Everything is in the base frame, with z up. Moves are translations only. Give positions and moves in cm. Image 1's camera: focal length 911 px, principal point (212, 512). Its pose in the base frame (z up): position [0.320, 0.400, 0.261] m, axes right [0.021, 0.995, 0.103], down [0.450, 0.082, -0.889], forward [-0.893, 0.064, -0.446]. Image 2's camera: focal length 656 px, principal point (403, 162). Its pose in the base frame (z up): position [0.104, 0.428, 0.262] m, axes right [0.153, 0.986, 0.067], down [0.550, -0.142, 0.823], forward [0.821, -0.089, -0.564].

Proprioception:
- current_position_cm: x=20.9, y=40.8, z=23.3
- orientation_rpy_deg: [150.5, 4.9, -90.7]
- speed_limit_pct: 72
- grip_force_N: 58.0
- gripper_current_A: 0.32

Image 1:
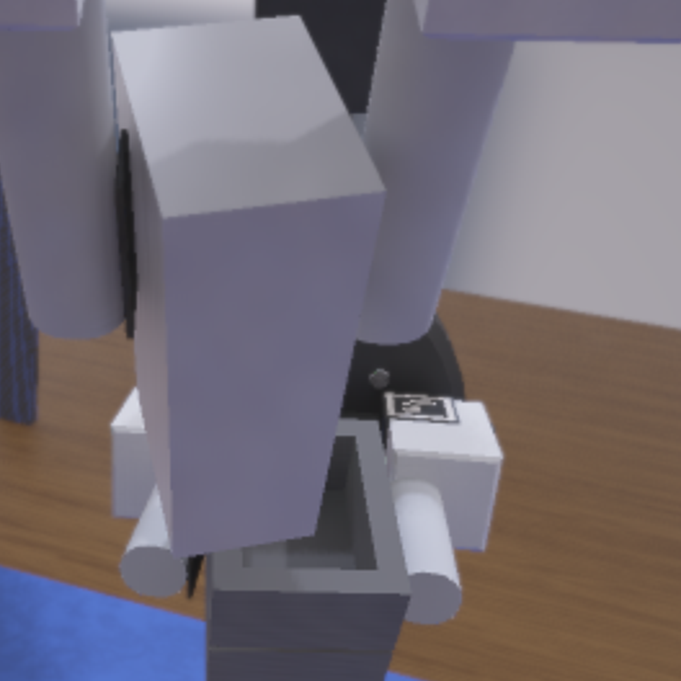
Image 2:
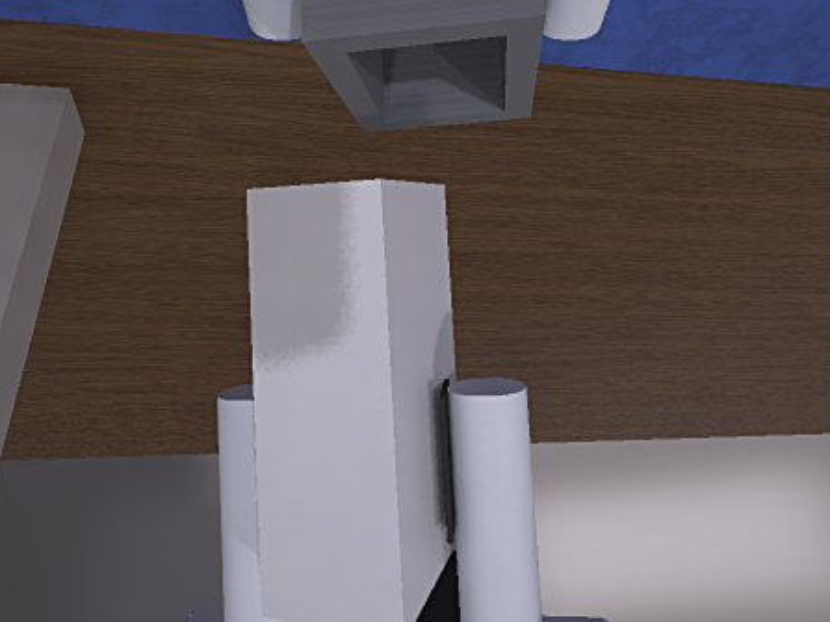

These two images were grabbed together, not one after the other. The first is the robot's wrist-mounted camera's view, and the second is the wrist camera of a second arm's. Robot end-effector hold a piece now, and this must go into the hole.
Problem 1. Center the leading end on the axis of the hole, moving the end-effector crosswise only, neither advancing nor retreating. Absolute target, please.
x=20.3, y=42.2, z=23.6
